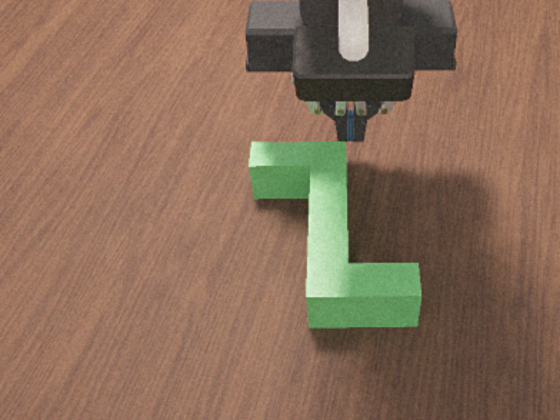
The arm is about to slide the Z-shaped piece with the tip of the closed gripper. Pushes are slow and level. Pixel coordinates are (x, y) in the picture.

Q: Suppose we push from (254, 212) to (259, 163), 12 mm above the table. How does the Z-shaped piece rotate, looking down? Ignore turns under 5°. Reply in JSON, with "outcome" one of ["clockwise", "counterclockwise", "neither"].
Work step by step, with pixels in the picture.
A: In the picture, it goes mostly up.
The center of mass is at (328, 227).
The push's line passes left of the center of mass.
Pushing up, left of the center of mass, turns it clockwise.
Answer: {"outcome": "clockwise"}
